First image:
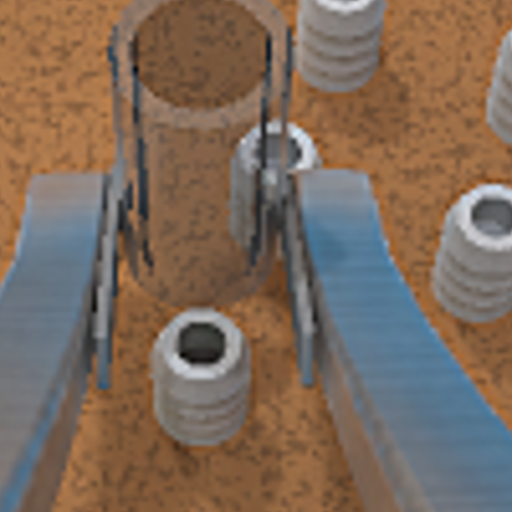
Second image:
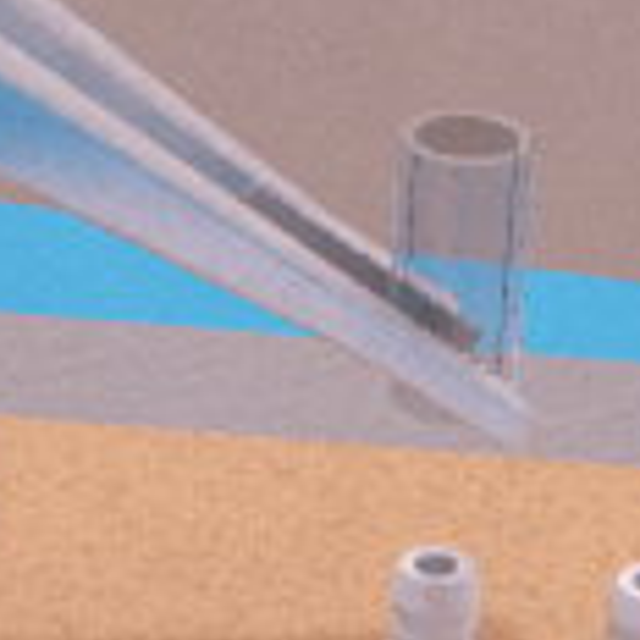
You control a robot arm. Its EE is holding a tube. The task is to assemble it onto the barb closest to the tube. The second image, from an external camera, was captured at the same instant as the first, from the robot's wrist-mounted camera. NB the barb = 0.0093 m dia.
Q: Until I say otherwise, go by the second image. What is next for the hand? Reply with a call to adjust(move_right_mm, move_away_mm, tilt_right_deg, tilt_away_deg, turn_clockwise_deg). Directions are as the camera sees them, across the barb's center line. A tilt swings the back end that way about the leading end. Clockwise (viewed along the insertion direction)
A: adjust(0.1, -0.1, 0, 0, 0)

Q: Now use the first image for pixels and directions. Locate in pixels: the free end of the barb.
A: [201, 344]

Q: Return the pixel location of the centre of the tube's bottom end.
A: [200, 242]

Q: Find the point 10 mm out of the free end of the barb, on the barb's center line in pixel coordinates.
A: [201, 293]

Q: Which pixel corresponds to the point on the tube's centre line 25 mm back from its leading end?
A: [201, 68]

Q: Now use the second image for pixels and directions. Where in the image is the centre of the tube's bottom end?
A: [448, 394]

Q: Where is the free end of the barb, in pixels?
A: [436, 564]

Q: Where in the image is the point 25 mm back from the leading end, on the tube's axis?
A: [465, 158]

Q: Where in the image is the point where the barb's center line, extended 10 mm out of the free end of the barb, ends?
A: [442, 477]

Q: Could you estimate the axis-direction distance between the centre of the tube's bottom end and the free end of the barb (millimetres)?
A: 19.2 mm

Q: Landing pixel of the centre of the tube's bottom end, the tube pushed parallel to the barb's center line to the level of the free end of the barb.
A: [435, 564]

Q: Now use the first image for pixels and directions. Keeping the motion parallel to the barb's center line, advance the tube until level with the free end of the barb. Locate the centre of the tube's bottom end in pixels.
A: [200, 344]
